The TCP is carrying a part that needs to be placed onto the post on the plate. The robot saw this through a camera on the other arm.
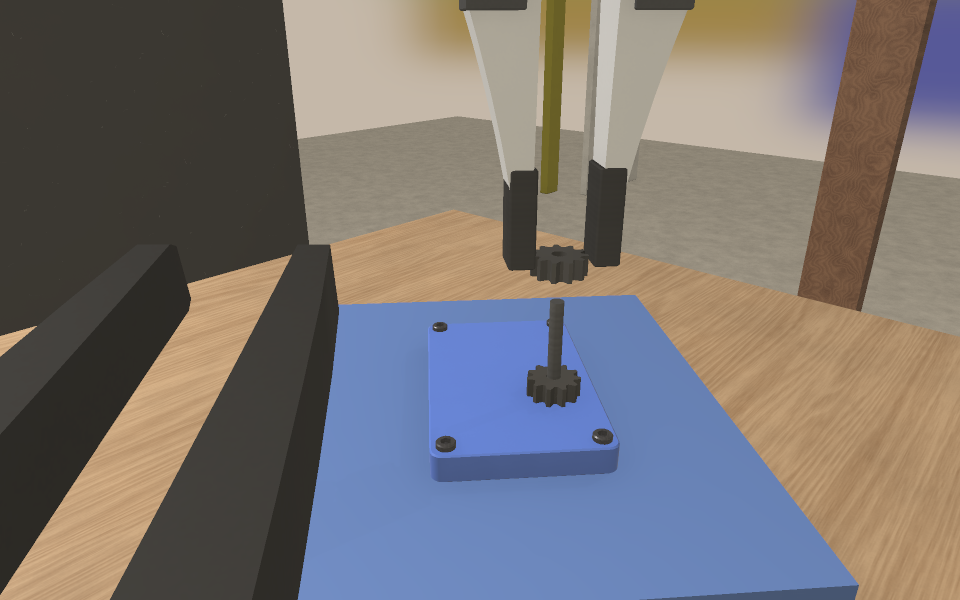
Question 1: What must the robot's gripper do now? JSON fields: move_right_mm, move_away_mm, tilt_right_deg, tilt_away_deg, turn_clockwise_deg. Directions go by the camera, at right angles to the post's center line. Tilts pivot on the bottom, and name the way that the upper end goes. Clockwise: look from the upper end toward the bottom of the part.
{"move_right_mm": 0.1, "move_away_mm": 0.0, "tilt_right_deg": 0, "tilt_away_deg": 0, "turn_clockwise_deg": 0}
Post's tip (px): (557, 301)
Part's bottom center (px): (558, 273)
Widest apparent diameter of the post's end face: 14 px
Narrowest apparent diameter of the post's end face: 6 px
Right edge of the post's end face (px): (564, 301)
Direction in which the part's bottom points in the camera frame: [0.00, 0.92, 0.39]
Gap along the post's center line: 10.4 mm
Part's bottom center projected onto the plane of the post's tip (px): (557, 301)
